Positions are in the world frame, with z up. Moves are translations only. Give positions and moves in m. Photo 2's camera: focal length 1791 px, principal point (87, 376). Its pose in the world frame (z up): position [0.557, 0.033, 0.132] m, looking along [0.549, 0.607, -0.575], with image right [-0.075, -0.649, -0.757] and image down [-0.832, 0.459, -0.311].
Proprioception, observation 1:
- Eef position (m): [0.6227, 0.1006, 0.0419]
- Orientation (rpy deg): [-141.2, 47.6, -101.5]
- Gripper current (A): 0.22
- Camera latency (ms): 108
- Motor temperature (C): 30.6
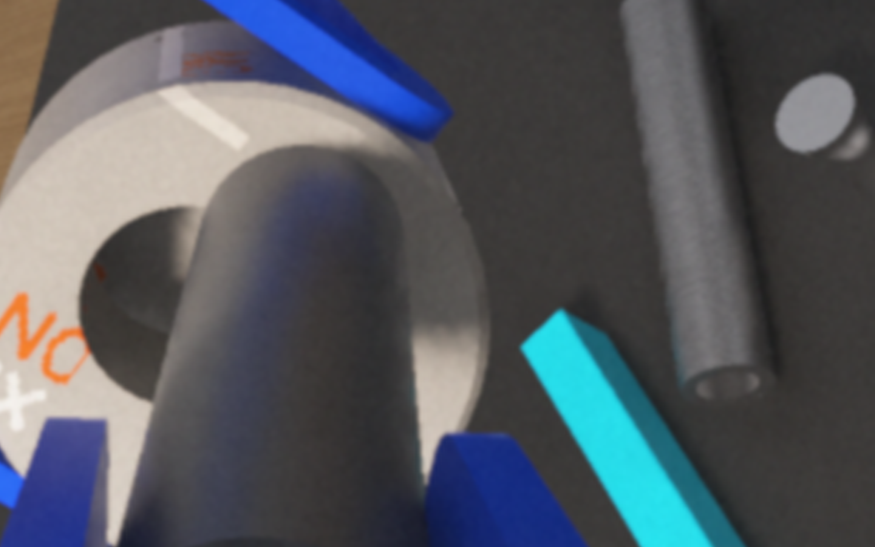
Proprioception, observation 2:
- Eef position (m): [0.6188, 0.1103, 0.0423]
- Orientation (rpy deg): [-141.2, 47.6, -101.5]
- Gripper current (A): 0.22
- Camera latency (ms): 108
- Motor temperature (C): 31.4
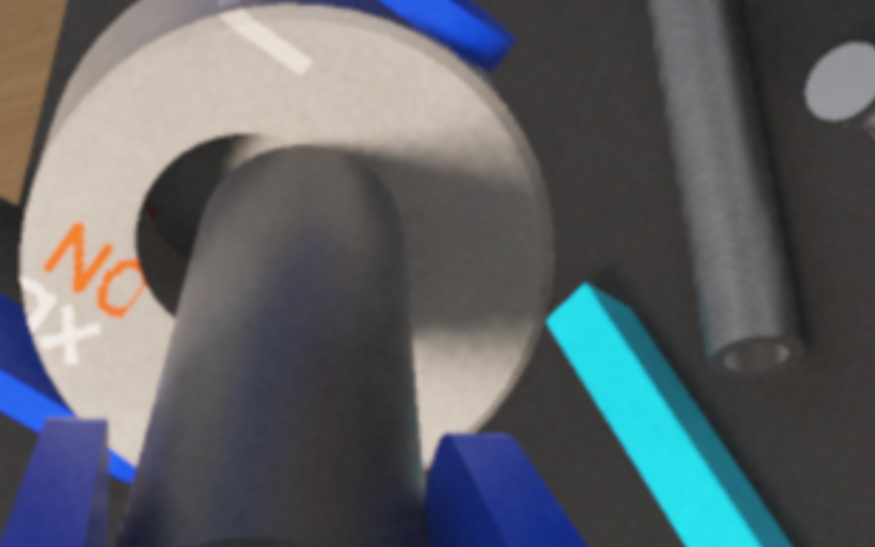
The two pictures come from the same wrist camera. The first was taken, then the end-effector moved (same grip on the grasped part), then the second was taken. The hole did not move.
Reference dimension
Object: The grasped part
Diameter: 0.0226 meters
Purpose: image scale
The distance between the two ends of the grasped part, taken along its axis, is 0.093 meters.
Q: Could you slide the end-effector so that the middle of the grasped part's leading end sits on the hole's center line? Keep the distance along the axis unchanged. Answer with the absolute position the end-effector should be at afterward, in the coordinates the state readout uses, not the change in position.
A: [0.6196, 0.1145, 0.0468]
